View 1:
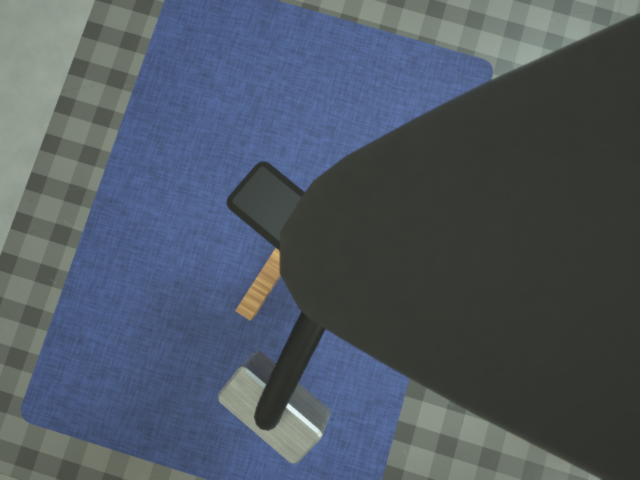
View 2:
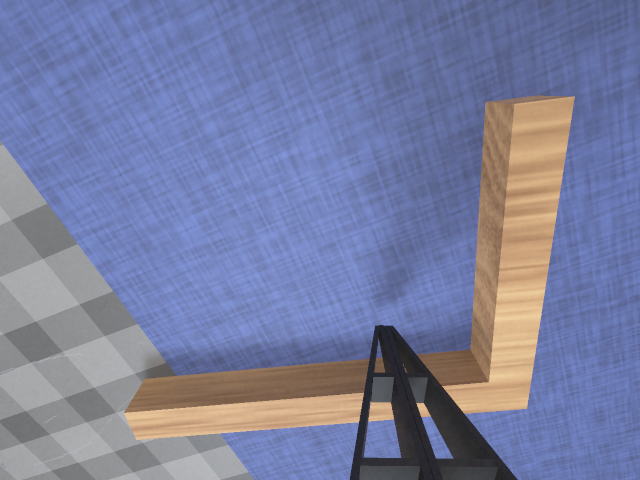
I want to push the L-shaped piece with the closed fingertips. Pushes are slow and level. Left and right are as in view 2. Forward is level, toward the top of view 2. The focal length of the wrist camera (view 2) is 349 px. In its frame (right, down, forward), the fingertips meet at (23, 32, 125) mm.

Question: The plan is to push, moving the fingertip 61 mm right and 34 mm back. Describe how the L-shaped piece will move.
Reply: It slides, and turns clockwise by about 10° (seen from above).

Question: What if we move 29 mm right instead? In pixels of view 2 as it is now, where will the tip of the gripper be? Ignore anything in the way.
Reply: (463, 330)
